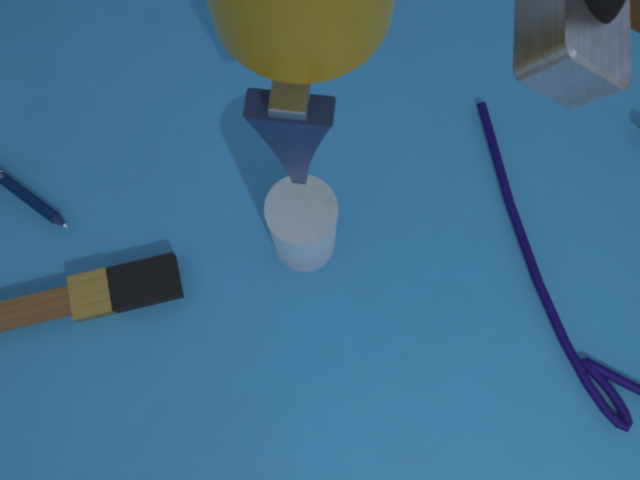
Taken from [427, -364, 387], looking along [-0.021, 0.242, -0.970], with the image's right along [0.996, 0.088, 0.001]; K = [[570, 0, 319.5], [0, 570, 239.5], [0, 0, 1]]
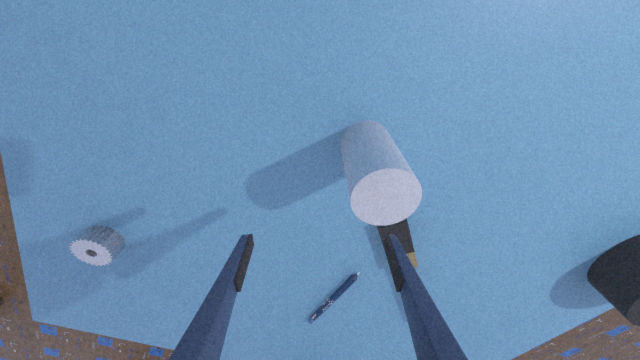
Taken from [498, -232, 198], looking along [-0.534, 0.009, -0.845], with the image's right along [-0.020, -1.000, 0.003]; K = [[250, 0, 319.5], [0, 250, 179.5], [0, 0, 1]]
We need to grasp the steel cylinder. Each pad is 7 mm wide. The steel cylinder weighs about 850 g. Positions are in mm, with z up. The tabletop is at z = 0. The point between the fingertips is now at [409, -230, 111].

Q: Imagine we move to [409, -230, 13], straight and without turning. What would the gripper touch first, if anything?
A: The steel cylinder

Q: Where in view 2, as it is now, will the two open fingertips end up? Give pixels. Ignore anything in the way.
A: [280, 150] and [357, 150]

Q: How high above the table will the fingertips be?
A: 13 mm

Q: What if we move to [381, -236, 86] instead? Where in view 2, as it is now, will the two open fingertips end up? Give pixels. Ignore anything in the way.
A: [279, 241] and [380, 241]

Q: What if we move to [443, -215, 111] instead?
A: [203, 180] and [357, 180]
